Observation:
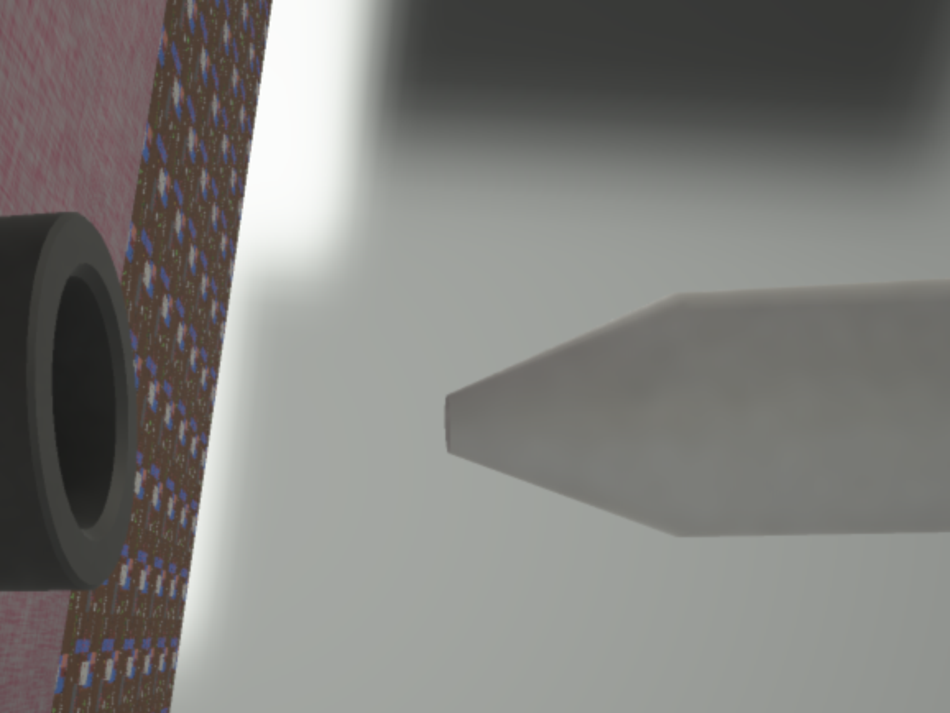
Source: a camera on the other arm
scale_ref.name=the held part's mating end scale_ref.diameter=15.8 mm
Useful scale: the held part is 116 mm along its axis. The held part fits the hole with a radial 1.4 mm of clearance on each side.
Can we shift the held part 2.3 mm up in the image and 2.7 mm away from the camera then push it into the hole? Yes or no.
Yes. It's already straight, so go ahead.
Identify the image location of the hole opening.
(95, 403)
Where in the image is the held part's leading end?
(447, 424)
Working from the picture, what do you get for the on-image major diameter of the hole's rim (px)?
253 px
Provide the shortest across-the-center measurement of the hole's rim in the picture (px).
69 px
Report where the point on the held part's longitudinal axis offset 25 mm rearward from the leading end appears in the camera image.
(853, 409)
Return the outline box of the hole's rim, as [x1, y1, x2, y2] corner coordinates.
[56, 275, 126, 528]
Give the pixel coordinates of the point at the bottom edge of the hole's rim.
(100, 528)
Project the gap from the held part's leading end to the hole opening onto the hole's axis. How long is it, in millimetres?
25.0 mm
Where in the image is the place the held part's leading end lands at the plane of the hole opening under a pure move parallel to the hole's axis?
(86, 435)
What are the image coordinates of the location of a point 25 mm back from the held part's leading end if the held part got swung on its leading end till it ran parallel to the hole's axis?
(856, 410)
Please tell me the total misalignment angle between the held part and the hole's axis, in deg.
1 deg
